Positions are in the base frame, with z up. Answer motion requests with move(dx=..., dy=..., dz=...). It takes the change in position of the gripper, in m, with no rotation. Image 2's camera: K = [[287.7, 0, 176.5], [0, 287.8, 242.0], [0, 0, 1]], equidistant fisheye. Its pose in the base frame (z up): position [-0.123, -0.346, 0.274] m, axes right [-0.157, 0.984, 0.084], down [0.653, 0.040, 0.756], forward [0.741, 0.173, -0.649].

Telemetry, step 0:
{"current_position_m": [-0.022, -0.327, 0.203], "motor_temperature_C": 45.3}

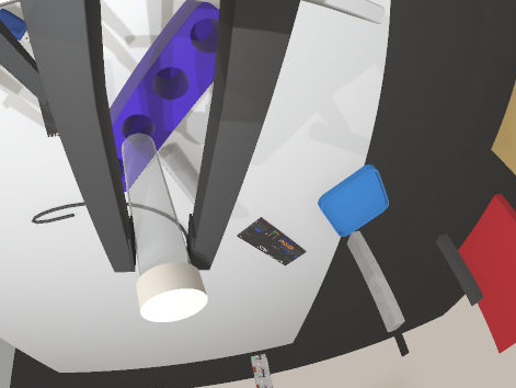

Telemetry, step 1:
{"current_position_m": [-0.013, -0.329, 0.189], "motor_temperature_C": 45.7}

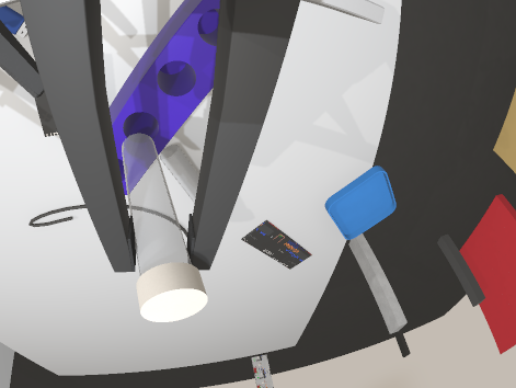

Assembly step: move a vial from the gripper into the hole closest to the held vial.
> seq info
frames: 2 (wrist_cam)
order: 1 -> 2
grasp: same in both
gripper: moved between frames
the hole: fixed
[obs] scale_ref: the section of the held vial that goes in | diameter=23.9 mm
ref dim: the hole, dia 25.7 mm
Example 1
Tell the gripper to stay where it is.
move(dx=0.000, dy=0.000, dz=0.000)
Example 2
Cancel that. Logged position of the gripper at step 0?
[-0.022, -0.327, 0.203]
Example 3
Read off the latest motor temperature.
45.7 C
